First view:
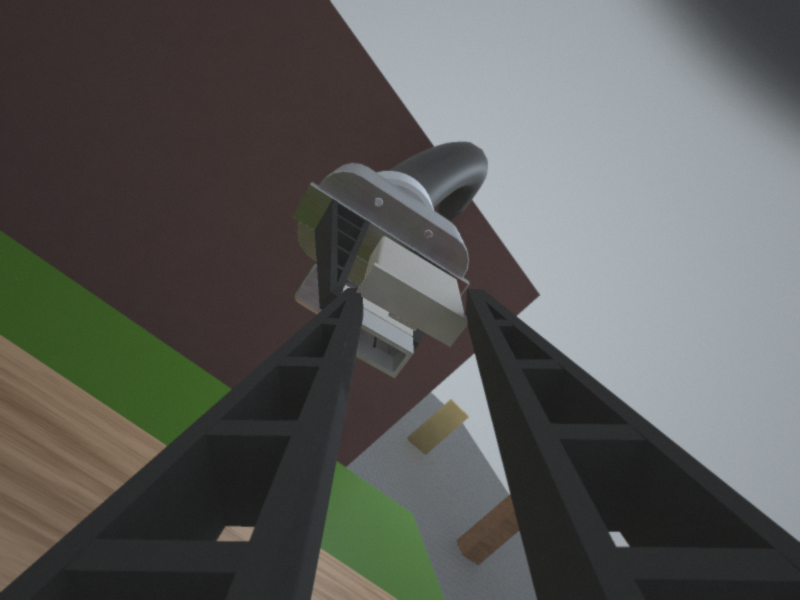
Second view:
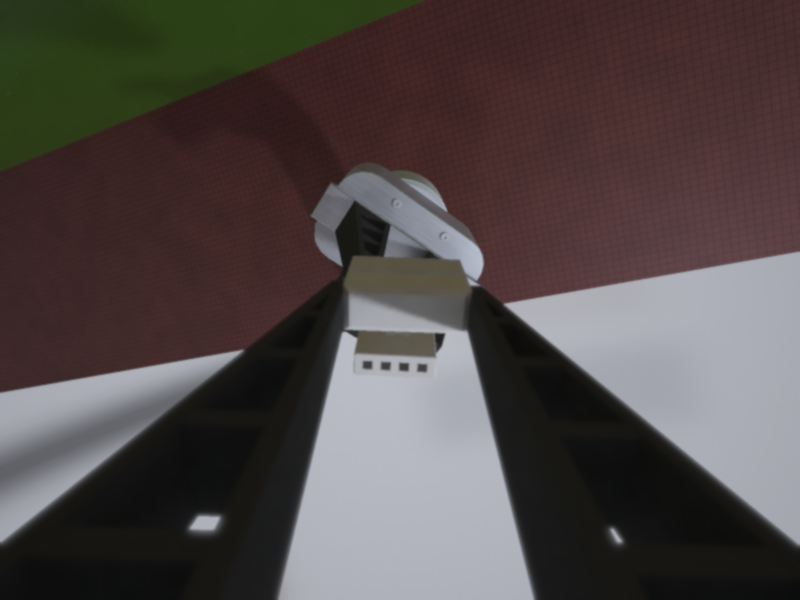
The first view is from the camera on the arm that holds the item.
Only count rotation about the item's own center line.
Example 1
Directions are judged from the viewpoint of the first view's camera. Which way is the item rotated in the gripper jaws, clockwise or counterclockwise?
Clockwise
